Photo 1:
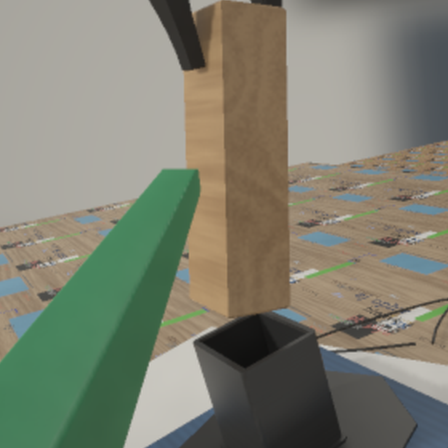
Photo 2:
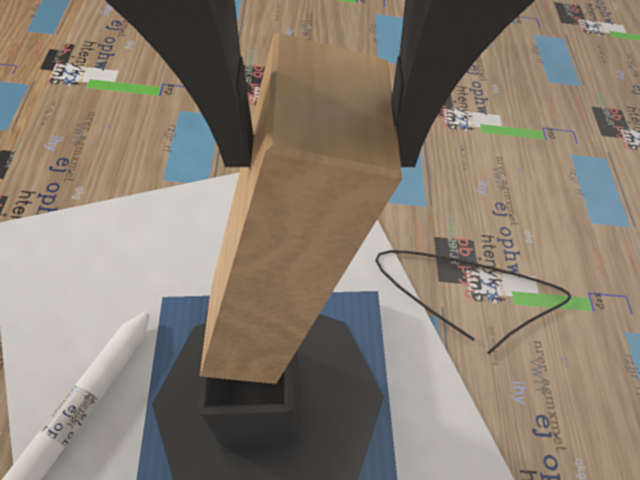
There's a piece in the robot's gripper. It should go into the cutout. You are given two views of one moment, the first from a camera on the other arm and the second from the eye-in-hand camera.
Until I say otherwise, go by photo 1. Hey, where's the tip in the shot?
(238, 304)
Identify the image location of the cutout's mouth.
(252, 336)
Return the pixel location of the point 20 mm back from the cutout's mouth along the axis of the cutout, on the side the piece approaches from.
(240, 296)
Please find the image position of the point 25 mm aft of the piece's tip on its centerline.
(237, 249)
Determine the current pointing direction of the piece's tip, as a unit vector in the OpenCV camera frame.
[0.01, 1.00, 0.08]
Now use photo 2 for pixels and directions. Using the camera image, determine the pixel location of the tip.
(242, 334)
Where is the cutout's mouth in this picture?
(247, 355)
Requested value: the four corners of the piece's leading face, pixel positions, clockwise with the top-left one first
(213, 290), (276, 298), (272, 381), (203, 374)
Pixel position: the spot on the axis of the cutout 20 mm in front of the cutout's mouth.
(241, 337)
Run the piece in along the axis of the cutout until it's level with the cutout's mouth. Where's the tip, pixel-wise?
(246, 348)
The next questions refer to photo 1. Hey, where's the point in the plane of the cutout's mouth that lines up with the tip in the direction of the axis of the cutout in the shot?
(247, 335)
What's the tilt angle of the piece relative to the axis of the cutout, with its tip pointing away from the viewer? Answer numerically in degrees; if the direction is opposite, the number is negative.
-7.7
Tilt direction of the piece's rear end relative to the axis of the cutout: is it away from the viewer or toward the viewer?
Away
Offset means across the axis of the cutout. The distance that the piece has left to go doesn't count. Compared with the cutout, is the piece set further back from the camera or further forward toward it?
Further back
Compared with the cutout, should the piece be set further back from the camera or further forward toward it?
Further forward
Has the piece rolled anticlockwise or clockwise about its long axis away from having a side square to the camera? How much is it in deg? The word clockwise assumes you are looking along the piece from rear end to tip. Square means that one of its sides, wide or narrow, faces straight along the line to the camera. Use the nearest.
26.7° anticlockwise
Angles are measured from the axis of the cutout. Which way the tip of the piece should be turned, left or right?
It should be turned to the right.
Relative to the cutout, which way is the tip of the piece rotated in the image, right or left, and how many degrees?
Left, 14.2 degrees
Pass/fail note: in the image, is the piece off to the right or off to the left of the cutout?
Off to the left
